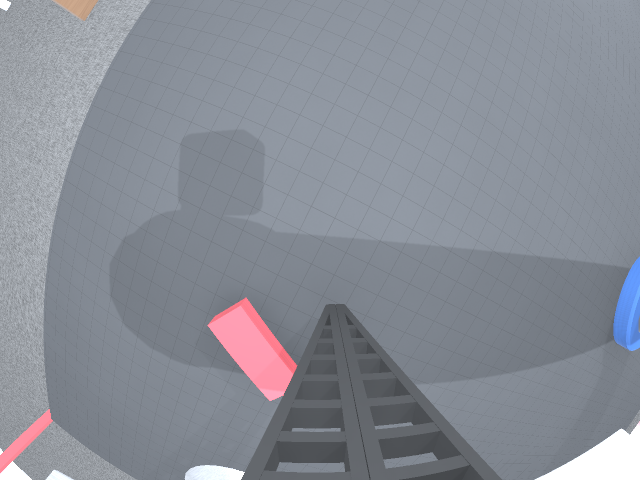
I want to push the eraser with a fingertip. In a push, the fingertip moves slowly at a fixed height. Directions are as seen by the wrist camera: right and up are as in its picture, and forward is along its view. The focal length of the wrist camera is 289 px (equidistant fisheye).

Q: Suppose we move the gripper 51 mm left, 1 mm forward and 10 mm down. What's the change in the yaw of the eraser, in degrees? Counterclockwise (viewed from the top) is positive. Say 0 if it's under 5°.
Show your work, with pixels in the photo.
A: The push goes from [335, 309] to [231, 326].
In the photo, it goes mostly left.
The center of mass is at [257, 352].
The push's line passes above the center of mass.
Pushing left, above the center of mass, turns it counterclockwise.
Answer: 31

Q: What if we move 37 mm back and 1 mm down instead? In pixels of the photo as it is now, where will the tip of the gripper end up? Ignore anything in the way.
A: [340, 336]

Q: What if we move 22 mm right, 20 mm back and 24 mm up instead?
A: [391, 260]

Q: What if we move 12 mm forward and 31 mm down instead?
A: [333, 358]
